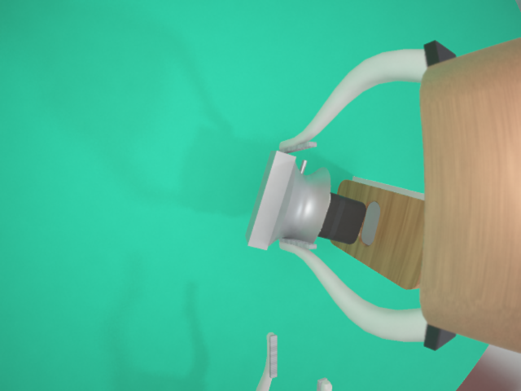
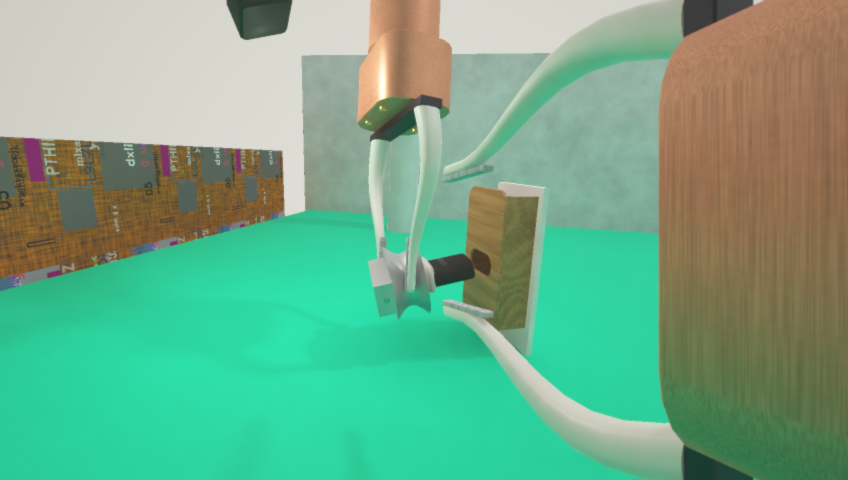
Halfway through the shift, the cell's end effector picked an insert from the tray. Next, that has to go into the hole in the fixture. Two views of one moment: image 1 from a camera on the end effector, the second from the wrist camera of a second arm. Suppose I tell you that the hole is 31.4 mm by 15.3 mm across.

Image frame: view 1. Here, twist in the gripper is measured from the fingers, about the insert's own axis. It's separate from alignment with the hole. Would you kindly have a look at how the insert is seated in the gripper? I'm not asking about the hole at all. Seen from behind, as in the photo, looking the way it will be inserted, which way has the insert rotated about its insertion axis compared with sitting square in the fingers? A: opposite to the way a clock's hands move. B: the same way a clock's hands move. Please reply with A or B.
B
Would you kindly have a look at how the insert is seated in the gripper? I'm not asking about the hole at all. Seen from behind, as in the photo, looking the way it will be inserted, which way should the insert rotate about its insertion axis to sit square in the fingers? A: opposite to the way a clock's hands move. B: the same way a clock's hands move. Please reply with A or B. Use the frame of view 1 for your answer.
A
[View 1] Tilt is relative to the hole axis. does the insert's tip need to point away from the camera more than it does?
yes
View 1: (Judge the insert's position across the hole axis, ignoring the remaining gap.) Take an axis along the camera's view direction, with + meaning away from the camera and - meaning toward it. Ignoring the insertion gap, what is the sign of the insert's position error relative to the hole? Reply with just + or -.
+
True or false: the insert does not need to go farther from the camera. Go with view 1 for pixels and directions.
True
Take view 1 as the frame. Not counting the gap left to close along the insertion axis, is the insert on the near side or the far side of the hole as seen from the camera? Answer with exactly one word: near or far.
far
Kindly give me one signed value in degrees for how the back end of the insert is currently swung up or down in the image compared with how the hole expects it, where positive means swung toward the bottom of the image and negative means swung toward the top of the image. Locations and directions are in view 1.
-10°
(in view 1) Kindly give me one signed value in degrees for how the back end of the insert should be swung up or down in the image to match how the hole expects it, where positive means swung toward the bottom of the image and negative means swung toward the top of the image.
+10°
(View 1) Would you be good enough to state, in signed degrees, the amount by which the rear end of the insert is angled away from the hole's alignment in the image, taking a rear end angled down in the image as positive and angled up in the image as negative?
-10°
